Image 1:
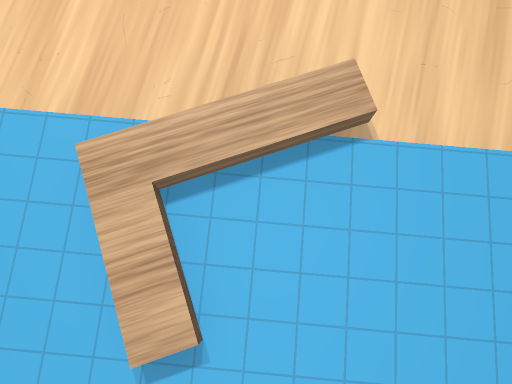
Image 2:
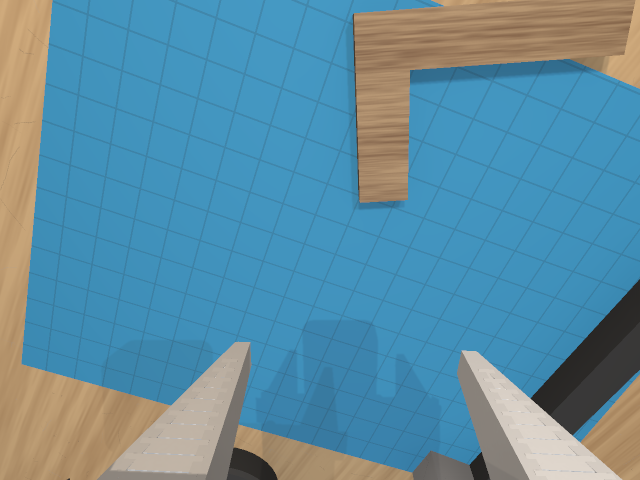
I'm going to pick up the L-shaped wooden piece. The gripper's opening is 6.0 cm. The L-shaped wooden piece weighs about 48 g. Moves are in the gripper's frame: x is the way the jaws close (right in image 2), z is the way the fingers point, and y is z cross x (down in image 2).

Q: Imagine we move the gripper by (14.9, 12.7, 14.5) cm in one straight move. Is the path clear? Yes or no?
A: No
